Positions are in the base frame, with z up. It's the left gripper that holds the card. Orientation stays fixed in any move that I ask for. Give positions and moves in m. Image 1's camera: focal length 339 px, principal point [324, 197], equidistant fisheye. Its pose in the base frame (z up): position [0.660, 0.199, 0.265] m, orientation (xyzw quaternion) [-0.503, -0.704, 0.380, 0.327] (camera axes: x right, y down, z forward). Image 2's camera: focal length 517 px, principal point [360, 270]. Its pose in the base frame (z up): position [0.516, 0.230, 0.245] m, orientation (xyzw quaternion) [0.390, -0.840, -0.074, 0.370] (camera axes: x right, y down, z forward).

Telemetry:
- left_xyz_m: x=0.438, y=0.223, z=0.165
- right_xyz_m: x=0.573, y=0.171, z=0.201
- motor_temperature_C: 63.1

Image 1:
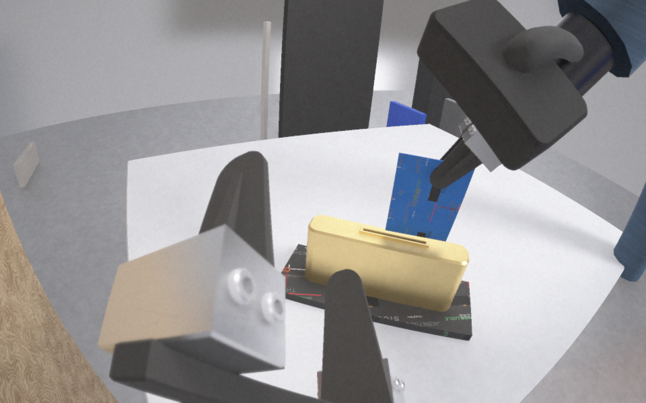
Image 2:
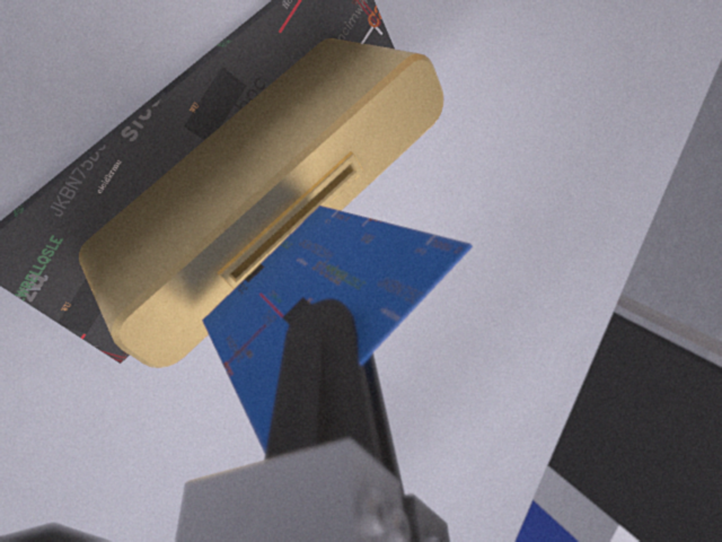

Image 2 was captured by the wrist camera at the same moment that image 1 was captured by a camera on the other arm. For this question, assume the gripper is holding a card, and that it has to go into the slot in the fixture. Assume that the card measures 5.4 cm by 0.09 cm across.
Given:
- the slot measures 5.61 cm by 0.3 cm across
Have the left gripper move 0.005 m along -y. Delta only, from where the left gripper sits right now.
x=0.000, y=-0.005, z=0.000
